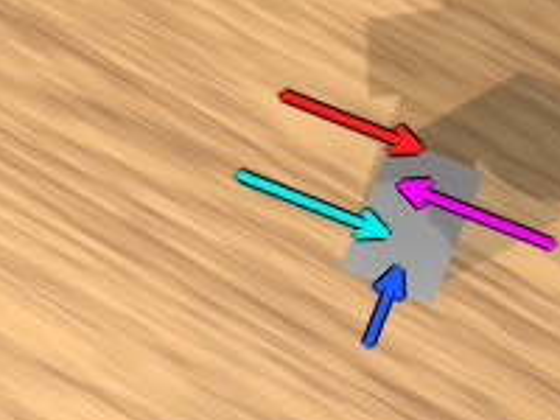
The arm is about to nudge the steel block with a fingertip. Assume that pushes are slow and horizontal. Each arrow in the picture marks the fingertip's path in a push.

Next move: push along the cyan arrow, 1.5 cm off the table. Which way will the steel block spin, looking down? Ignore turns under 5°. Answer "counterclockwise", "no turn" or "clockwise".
counterclockwise

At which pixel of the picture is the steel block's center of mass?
(411, 218)

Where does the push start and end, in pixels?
From (241, 175) to (383, 232)
